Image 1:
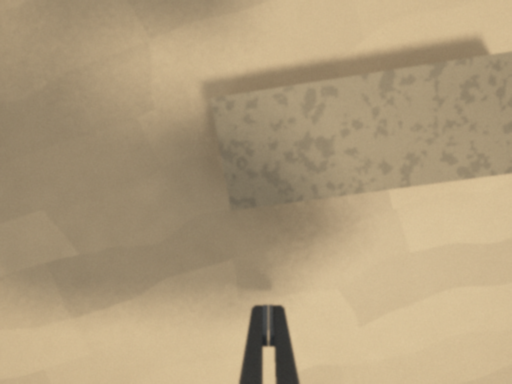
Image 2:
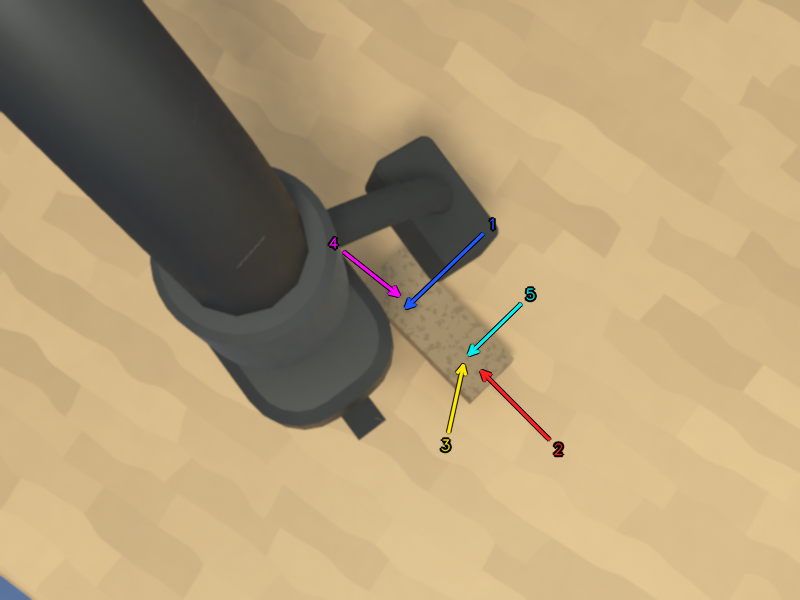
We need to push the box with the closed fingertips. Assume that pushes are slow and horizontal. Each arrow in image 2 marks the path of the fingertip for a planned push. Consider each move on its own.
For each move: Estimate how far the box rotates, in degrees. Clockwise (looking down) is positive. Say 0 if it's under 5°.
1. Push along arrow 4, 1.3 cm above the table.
0
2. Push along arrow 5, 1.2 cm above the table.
19
